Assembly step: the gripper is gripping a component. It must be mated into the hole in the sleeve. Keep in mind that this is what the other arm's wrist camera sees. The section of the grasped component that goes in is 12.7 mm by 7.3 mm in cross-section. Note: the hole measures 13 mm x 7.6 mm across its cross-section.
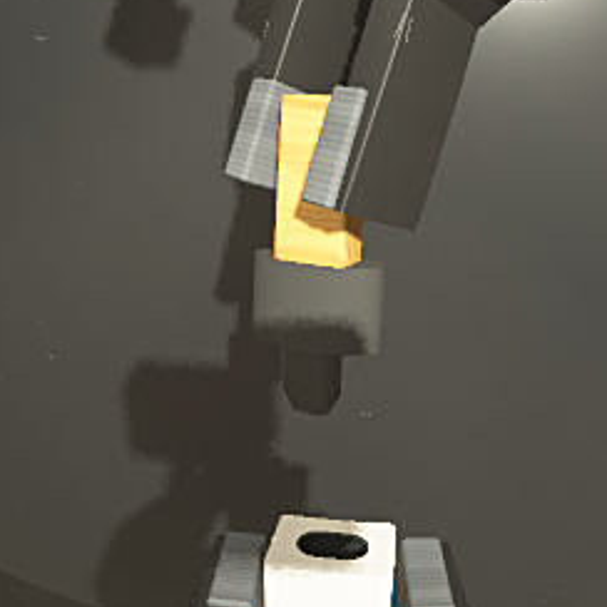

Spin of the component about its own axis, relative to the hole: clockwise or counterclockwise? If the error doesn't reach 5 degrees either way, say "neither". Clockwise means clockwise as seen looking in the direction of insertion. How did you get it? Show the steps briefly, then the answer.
Across its tip, its midline runs from x=293, y=405 to x=328, y=412
Matched to the hole, that would run from x=292, y=406 to x=330, y=411
So it's rolled about 15° clockwise
Answer: Clockwise
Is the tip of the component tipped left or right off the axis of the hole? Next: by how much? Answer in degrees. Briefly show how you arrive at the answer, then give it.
Tip at x=311, y=409
50 mm back along its center line: x=321, y=183
If it were straight, that would be at x=317, y=183
The difference has a component of 3.7 px right
At about 4.92 px/mm, that's 3.7 / 4.92 = 0.8 mm
Its tail end leans asin(0.8 / 50) = 1° that way, so its tip points left
Answer: 1 degree left
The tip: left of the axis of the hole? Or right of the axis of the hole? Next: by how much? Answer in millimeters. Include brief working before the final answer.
Tip at x=311, y=409, hole at x=332, y=545
Gap along the axis ≈ 18.6 mm
Pushed straight in, it lands at x=309, y=478
Its miss has a component of 24.7 px left
Scale that way ≈ 4.79 px/mm
Offset = 24.7 / 4.79 = 5.2 mm
Answer: 5.2 mm left
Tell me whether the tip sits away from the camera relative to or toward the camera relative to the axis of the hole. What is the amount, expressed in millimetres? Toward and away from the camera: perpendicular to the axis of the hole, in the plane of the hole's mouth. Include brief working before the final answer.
Tip at x=311, y=409, hole at x=332, y=545
Gap along the axis ≈ 18.6 mm
Pushed straight in, it lands at x=309, y=478
Its miss has a component of 65.6 px away from the camera
Scale that way ≈ 2.61 px/mm
Offset = 65.6 / 2.61 = 25.1 mm
Answer: 25.1 mm away
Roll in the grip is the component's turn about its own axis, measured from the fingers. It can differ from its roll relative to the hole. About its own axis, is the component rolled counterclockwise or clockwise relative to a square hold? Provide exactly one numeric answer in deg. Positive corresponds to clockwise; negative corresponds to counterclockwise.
-25
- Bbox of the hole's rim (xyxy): [299, 532, 366, 558]
